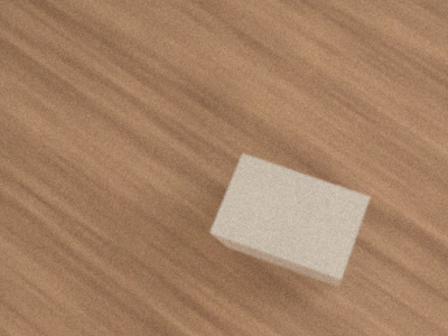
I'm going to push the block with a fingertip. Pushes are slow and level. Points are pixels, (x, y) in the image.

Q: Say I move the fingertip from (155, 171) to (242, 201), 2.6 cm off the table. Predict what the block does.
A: It slides along with almost no turn.
